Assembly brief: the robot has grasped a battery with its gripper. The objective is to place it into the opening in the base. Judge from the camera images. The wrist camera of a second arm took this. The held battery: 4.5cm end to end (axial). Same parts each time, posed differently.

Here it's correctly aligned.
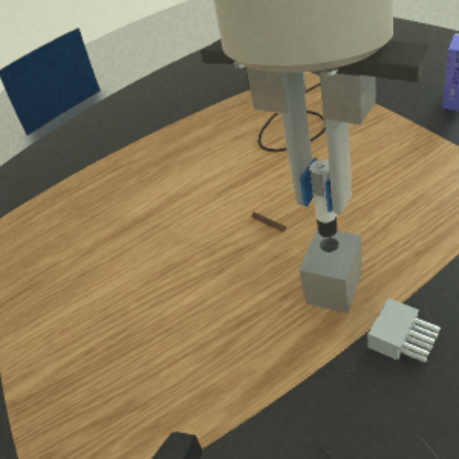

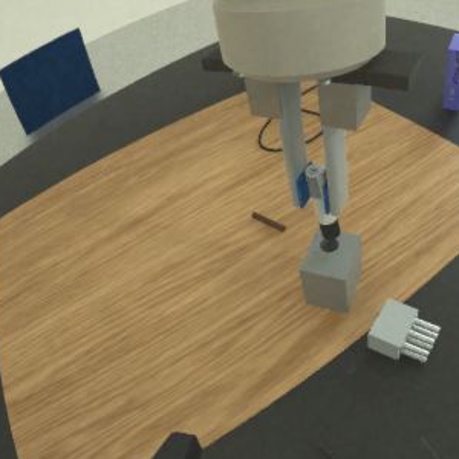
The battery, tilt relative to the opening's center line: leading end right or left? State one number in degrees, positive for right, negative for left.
6.4

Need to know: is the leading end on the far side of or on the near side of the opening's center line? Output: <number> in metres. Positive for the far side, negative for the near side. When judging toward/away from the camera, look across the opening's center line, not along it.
0.0024

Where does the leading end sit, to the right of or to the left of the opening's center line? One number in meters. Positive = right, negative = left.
0.0018

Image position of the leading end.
[331, 233]

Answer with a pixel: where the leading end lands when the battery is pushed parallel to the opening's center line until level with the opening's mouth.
[332, 241]

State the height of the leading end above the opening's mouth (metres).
0.0067

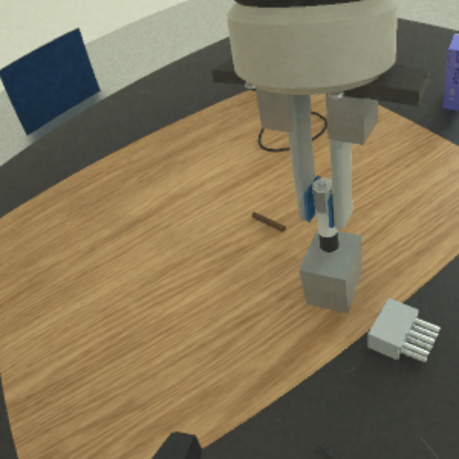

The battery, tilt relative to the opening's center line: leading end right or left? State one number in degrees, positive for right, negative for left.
-0.1

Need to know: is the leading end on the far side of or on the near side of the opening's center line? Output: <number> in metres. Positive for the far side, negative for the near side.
0.0000

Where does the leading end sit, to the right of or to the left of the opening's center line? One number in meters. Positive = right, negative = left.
0.0000

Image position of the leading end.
[329, 244]

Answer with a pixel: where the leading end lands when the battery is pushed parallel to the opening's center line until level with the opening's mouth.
[329, 244]

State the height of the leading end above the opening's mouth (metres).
0.0003

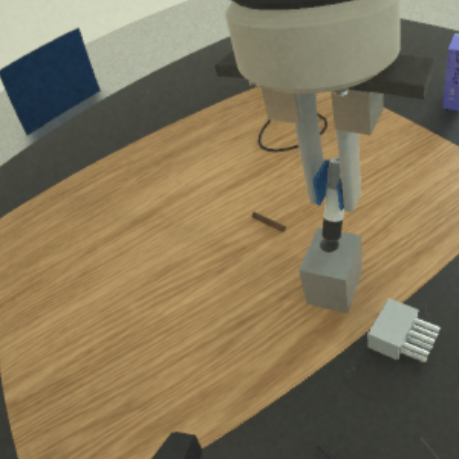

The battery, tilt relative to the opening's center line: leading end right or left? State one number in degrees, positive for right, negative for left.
-10.6

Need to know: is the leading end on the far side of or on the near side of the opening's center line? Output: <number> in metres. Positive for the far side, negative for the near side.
0.0012

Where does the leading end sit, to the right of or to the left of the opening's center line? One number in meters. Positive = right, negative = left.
0.0015

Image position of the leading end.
[331, 236]

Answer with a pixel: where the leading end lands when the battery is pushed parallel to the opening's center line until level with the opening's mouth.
[331, 242]

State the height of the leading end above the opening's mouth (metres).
0.0054

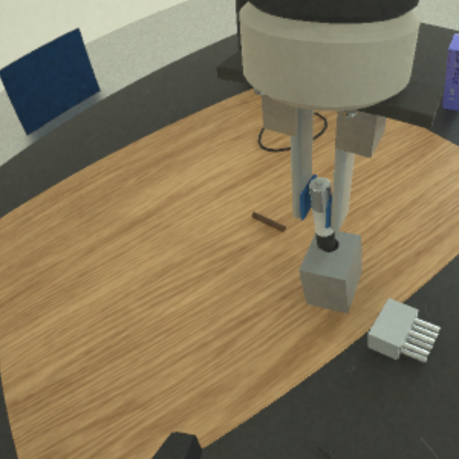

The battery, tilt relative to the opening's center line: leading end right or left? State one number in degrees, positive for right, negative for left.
-0.3

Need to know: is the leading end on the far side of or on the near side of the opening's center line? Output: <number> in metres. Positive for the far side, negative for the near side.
0.0010

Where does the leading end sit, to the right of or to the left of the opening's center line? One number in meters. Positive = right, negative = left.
-0.0017

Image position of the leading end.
[326, 243]

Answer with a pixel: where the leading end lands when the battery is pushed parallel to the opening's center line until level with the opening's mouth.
[326, 243]

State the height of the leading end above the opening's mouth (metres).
0.0002

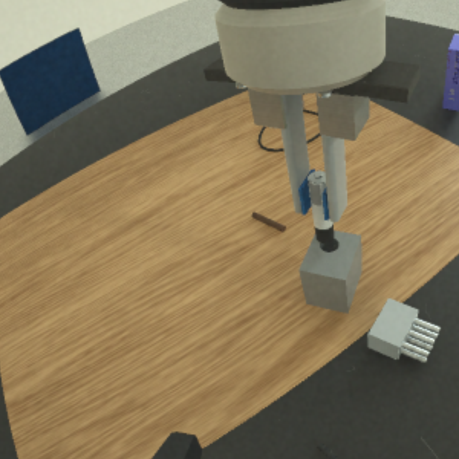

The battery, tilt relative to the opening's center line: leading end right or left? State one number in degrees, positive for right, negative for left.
0.0

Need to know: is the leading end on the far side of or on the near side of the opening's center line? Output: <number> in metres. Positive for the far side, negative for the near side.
0.0047

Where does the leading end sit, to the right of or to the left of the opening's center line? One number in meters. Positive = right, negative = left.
-0.0018

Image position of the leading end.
[325, 237]

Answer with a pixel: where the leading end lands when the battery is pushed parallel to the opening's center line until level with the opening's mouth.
[325, 238]

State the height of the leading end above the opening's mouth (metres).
0.0016

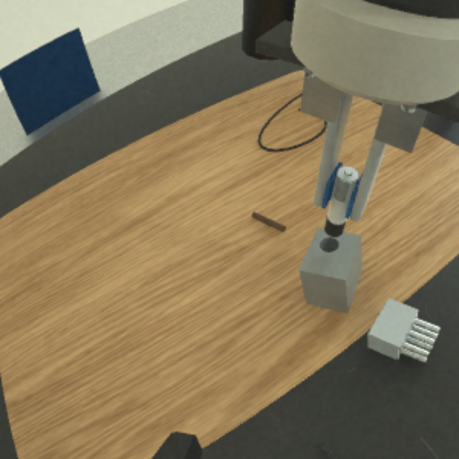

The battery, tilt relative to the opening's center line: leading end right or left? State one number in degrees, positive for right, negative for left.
-11.7

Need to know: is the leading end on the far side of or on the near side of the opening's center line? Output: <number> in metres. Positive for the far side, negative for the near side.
0.0022

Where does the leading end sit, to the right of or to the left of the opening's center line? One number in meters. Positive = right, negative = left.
0.0032

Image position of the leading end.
[333, 229]

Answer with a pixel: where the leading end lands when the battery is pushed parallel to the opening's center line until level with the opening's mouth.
[334, 241]

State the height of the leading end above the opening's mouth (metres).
0.0095

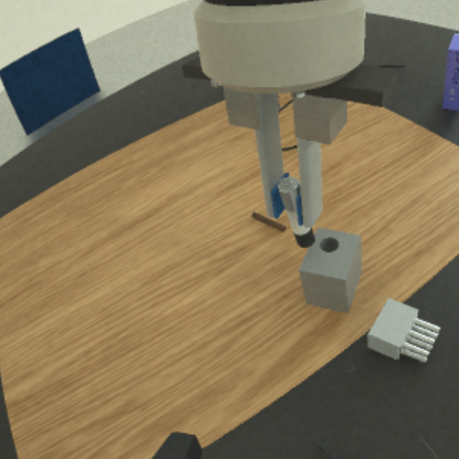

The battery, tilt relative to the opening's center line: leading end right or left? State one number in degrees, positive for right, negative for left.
5.0

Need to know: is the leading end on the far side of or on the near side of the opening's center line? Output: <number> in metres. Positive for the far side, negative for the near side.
0.0026

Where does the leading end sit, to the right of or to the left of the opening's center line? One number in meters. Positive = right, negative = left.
-0.0126

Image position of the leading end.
[306, 240]

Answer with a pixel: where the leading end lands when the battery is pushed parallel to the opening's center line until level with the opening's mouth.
[306, 244]

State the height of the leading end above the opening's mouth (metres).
0.0030
